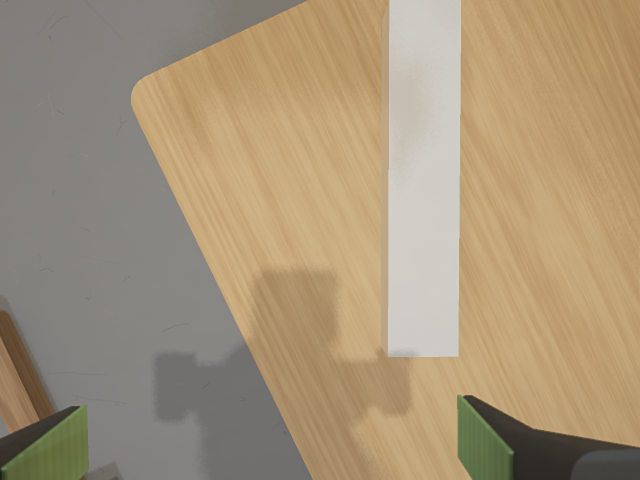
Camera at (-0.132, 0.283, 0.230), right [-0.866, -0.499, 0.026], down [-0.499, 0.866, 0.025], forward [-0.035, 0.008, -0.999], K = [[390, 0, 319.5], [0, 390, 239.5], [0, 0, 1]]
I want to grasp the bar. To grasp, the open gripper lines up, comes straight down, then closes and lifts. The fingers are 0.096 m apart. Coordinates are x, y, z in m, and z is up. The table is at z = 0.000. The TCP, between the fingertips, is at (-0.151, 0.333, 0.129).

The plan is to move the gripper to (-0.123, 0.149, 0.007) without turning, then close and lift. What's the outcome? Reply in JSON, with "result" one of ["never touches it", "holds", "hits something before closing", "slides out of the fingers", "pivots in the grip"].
{"result": "holds"}

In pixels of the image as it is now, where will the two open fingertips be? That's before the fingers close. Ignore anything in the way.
(329, 17) and (497, 17)

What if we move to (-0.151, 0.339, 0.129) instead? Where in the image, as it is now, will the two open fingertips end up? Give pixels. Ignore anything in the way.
(77, 456) and (446, 444)

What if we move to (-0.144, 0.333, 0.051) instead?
(172, 339) and (381, 334)
